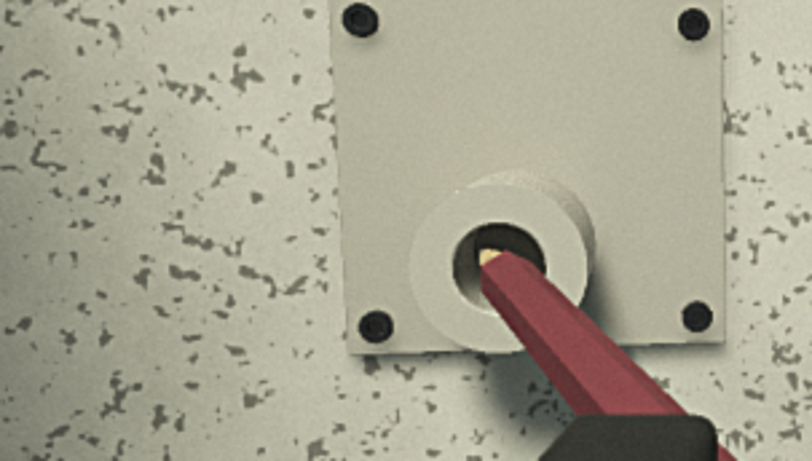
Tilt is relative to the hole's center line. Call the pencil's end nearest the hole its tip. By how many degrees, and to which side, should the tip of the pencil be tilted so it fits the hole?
19° to the right
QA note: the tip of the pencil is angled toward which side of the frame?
Left
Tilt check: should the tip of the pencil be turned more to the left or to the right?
right
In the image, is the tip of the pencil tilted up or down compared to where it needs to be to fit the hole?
up
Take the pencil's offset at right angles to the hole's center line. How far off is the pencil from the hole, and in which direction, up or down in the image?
6.0 mm up
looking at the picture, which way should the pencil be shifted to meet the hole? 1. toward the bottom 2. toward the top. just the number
1
